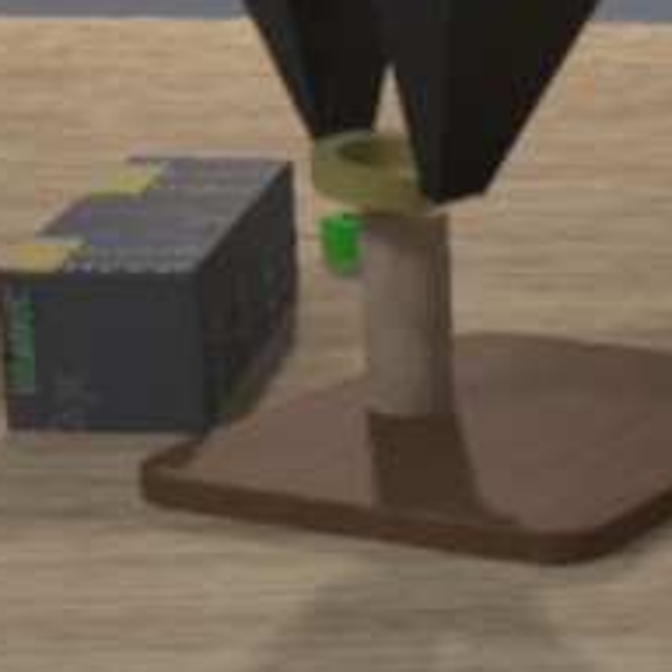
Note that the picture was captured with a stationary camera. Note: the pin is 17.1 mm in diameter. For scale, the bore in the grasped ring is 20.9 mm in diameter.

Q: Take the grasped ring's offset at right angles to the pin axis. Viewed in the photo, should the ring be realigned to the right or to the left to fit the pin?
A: Right

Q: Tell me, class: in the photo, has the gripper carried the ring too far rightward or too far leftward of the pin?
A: It has carried it too far leftward.

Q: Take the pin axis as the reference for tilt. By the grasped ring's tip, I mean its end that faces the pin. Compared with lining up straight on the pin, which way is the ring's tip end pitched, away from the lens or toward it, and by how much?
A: Away from the lens, 7°

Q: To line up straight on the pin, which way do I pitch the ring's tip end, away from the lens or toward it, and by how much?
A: Toward the lens, 7°
